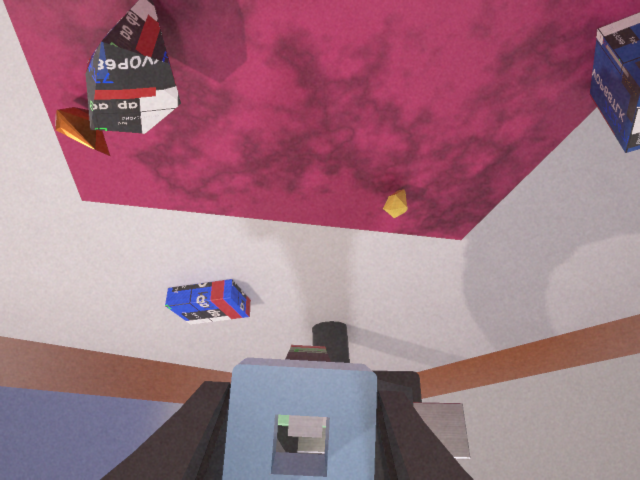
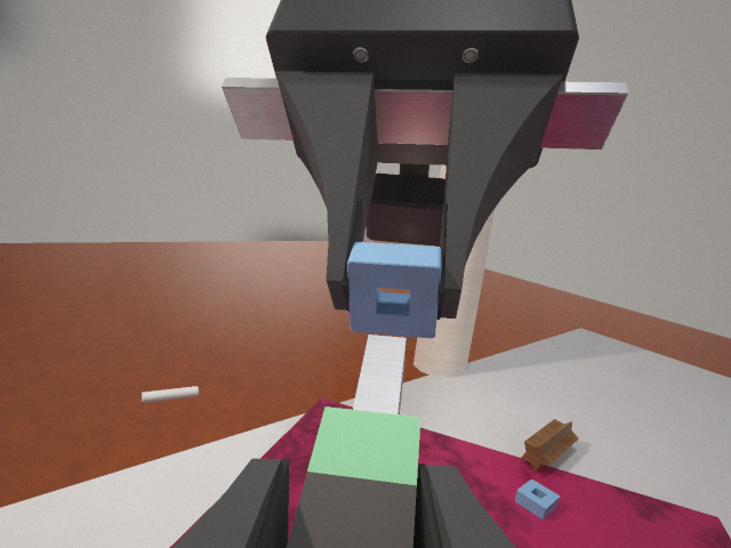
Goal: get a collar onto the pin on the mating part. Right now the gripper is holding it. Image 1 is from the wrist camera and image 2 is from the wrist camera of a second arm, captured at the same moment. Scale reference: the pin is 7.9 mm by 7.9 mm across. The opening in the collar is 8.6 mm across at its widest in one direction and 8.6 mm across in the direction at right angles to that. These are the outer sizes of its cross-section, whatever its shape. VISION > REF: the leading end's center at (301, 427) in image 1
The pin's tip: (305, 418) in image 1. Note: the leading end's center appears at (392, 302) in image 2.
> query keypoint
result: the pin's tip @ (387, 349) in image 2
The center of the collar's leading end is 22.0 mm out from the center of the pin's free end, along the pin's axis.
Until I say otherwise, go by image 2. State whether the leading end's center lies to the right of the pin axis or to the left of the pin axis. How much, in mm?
Left, 0.4 mm

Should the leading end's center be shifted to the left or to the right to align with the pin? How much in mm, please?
Right, 0.4 mm

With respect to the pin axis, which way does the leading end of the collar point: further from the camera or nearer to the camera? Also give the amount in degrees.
0 deg

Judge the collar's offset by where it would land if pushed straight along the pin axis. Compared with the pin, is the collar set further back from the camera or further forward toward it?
Further back

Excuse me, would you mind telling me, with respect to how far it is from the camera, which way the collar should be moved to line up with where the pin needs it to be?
Nearer the camera
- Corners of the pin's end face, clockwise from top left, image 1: (290, 400), (323, 401), (321, 437), (287, 436)
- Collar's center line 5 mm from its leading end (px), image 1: (301, 435)
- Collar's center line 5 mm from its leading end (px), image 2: (394, 290)
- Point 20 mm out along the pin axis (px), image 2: (395, 294)
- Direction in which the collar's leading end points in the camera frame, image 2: [-0.15, 0.55, -0.82]
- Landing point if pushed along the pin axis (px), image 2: (382, 363)
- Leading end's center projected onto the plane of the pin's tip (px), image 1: (303, 400)
